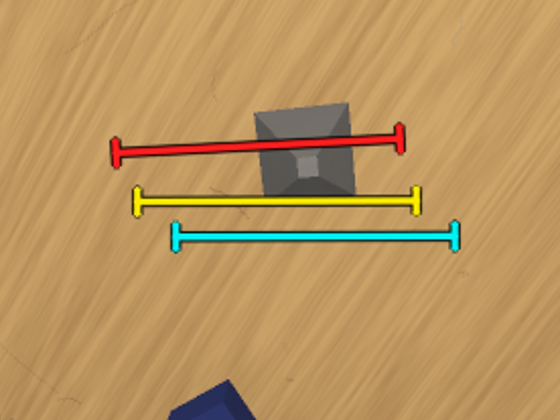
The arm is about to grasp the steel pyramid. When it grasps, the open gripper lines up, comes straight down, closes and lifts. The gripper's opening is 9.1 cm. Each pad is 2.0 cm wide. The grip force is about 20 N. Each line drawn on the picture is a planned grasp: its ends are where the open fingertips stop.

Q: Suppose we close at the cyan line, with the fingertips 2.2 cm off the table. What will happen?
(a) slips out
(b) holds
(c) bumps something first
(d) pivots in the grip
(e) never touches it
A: e
